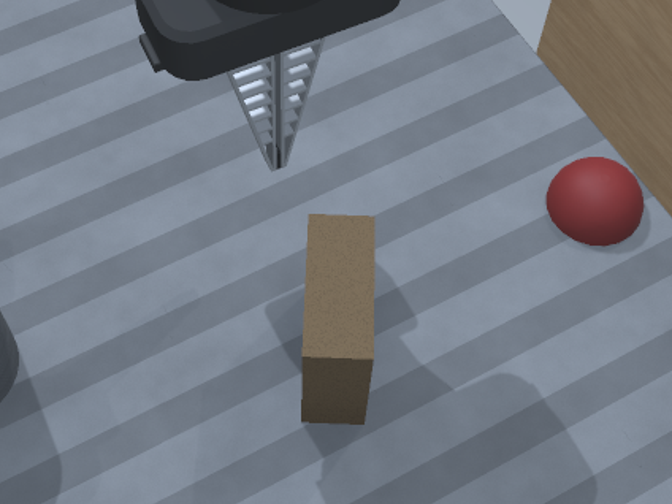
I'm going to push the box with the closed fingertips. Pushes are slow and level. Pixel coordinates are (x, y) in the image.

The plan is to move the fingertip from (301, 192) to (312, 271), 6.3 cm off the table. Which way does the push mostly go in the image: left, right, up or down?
down

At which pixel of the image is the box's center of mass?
(337, 322)

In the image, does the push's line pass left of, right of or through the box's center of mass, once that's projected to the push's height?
Left of it

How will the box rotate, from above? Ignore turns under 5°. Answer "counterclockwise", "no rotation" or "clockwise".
counterclockwise
